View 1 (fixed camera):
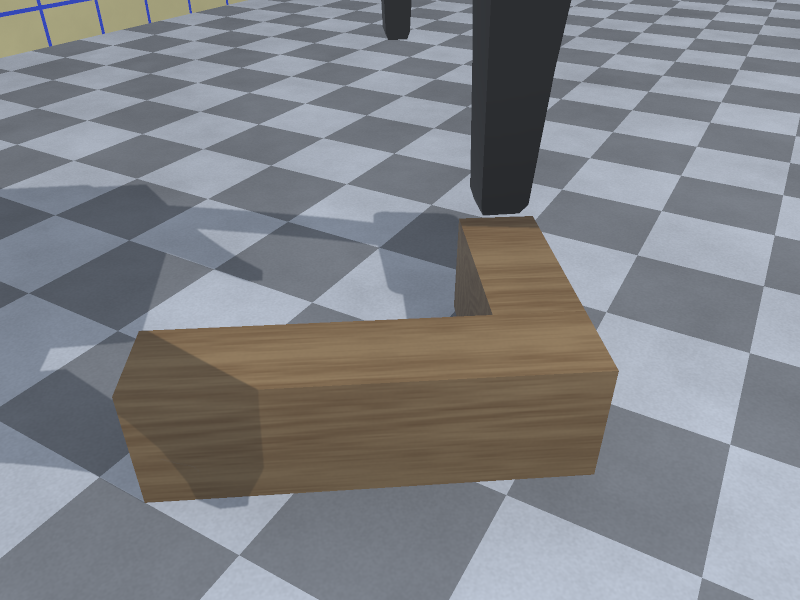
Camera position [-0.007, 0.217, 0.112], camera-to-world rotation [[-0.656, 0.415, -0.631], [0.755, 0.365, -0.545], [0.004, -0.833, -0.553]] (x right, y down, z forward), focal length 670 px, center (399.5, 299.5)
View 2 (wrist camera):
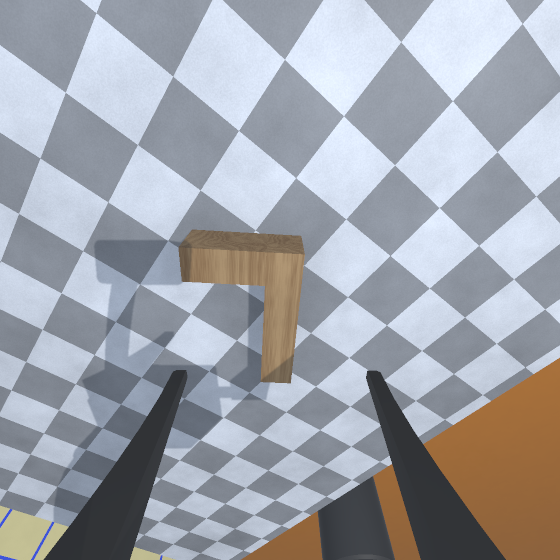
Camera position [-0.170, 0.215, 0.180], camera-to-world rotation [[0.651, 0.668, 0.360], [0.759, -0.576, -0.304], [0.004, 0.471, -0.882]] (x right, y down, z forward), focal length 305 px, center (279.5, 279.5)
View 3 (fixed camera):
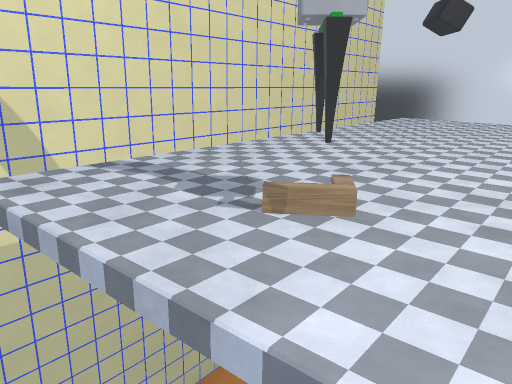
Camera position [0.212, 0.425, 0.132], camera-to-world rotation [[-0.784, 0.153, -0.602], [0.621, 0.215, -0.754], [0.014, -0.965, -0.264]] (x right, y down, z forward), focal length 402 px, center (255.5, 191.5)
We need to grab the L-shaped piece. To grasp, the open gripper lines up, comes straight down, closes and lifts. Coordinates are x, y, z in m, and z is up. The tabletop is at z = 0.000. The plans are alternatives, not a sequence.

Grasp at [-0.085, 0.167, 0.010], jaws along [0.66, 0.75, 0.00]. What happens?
It's held firmly, and lifts cleanly.

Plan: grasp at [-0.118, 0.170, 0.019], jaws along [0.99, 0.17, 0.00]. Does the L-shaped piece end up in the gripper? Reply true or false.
false

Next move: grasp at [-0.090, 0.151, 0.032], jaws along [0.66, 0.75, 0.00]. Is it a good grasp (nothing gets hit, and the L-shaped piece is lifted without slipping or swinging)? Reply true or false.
false

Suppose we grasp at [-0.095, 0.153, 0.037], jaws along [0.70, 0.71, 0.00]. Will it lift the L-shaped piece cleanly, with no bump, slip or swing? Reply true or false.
false

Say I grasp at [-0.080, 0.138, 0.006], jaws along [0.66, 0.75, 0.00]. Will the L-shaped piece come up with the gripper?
Yes

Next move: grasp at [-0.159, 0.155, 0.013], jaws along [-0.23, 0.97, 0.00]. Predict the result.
A finger catches its edge, and pushes it aside.

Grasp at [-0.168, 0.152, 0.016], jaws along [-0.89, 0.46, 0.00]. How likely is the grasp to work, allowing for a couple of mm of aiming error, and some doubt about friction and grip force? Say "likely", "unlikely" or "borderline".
borderline

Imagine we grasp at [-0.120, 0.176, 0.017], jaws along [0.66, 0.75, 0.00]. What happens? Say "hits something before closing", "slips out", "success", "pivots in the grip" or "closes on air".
hits something before closing

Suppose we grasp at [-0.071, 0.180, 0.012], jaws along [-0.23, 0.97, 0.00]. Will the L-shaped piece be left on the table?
Yes.

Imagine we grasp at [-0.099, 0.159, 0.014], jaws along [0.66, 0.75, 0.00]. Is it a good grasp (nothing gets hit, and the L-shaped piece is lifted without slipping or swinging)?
Yes.

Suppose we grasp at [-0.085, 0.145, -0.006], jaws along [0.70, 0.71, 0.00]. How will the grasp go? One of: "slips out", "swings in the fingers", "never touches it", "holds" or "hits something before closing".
hits something before closing
